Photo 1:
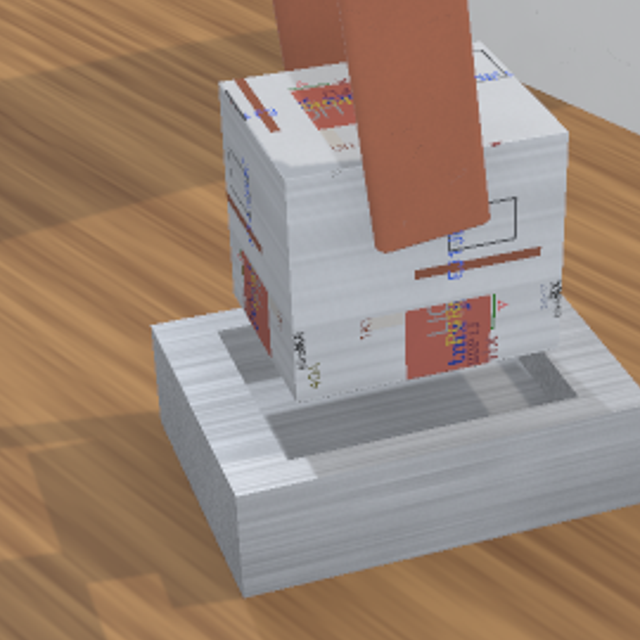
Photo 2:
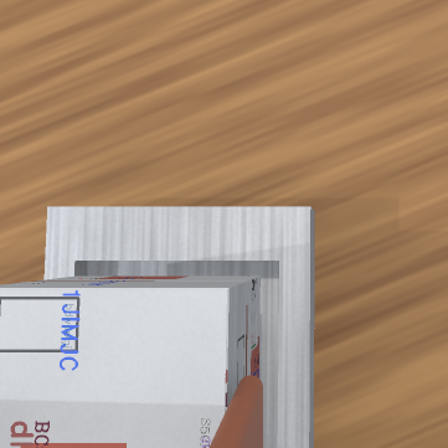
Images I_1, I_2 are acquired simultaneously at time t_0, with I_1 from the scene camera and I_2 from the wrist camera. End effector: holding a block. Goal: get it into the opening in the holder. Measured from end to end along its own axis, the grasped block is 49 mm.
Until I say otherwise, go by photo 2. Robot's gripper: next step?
It's lined up and straight, so guide it straight in.
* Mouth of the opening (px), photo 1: (393, 363)
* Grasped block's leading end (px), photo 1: (392, 321)
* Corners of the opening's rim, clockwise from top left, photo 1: (216, 331), (485, 278), (578, 396), (287, 460)
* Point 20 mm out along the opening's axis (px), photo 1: (392, 280)
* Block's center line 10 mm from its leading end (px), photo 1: (392, 279)
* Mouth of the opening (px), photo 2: (173, 390)
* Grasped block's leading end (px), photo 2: (163, 398)
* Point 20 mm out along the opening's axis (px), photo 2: (153, 407)
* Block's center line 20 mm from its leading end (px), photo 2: (140, 418)
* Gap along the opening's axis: 10.3 mm
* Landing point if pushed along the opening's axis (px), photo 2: (173, 390)
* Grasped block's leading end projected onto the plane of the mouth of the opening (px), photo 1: (393, 363)
